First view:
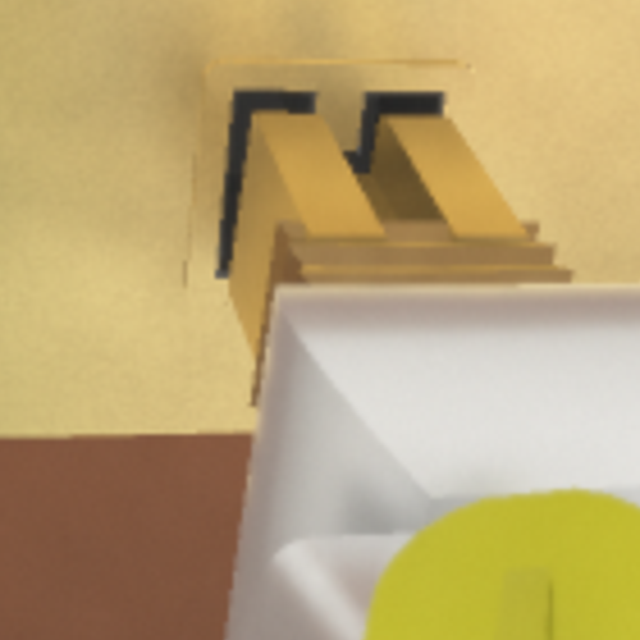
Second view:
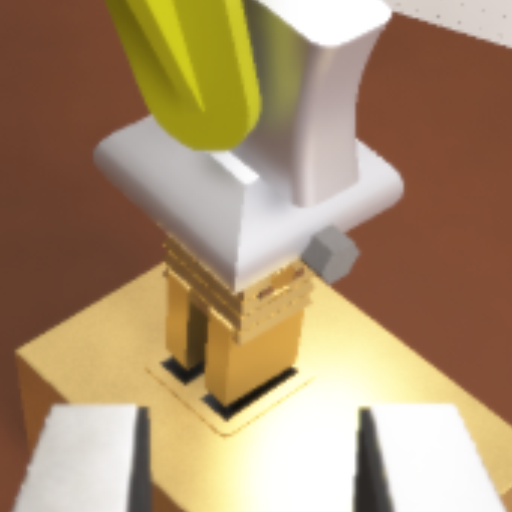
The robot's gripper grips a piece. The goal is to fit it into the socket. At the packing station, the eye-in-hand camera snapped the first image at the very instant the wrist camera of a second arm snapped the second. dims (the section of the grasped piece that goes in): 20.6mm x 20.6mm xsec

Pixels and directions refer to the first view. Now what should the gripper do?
Twist the piece 2 degrees counterclockwise, as seen from its rear end. Then guide it straight in.
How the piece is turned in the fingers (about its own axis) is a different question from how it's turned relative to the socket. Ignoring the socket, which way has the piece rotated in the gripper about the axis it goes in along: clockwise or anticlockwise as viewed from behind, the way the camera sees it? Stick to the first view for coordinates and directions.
clockwise
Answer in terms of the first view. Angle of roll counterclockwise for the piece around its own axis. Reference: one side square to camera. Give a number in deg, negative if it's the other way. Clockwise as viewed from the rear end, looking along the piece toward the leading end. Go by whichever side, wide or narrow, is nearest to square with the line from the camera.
-32
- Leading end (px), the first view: x=335, y=200
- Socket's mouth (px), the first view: x=329, y=186
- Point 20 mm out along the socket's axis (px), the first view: x=374, y=289
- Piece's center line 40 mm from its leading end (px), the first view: x=452, y=424
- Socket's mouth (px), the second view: x=229, y=367
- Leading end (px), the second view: x=230, y=358
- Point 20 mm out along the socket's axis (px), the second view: x=232, y=304
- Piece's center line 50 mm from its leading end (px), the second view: x=246, y=186
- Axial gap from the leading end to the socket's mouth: 3.0 mm
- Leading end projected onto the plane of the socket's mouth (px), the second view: x=230, y=367
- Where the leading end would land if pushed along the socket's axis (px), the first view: x=329, y=185
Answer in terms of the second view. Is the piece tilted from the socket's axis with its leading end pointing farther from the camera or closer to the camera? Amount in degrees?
Farther, 1 degree
